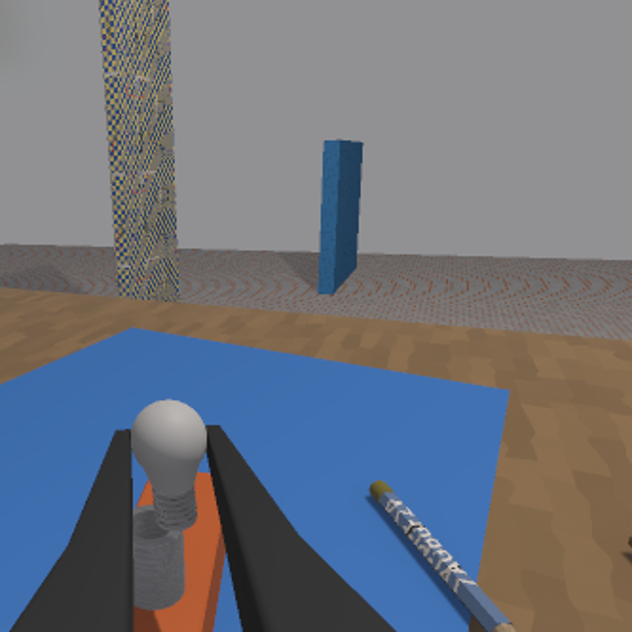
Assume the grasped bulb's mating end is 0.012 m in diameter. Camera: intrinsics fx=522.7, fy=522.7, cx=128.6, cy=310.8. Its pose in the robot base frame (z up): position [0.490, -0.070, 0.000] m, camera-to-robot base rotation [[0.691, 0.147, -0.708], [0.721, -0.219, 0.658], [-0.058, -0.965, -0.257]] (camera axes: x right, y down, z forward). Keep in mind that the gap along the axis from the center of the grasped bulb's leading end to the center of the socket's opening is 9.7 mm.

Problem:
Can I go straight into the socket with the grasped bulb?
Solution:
No. Tilt the grasped bulb's top 3° right, pivoting on its lower end. Move the grasped bulb 8 mm left and 10 mm farther from the camera. Then push it straight in.
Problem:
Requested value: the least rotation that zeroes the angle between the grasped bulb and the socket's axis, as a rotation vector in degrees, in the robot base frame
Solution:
[-3, 1, 0]
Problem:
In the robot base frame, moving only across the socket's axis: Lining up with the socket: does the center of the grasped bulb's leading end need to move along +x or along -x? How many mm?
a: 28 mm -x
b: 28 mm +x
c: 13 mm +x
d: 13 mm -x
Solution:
d
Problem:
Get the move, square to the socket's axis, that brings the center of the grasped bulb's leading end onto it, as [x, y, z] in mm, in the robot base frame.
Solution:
[-12.8, 2.2, 0.0]
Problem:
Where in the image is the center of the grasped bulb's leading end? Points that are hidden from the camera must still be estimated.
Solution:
(176, 518)
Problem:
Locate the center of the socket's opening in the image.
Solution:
(150, 524)
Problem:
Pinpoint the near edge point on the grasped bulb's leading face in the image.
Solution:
(177, 532)
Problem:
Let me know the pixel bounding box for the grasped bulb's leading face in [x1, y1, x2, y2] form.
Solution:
[155, 504, 196, 532]
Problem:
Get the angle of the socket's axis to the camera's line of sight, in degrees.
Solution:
53°
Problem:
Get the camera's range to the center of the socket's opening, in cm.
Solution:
17.1 cm
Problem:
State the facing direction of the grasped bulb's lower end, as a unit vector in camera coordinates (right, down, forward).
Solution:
[0.11, 0.95, 0.28]
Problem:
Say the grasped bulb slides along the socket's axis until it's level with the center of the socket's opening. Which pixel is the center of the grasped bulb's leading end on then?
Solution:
(177, 547)
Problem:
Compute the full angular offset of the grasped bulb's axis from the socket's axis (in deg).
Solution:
3°
